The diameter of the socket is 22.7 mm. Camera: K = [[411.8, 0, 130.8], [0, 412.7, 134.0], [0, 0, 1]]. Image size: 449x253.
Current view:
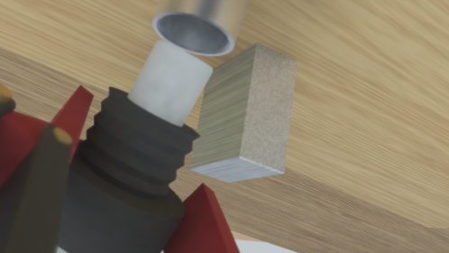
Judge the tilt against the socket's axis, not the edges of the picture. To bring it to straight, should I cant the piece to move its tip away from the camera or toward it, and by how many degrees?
Tip away from the camera, 19°

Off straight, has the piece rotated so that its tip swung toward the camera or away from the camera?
Toward the camera

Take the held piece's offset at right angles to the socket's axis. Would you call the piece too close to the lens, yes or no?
No

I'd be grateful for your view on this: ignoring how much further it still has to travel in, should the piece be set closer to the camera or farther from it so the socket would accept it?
closer
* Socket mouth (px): [192, 35]
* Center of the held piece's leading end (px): [185, 54]
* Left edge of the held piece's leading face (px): [159, 39]
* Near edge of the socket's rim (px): [198, 19]
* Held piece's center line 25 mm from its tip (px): [149, 121]
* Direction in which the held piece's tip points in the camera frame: [0.47, -0.87, -0.17]
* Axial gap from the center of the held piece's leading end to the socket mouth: 6 mm
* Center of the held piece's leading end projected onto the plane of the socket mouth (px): [191, 38]
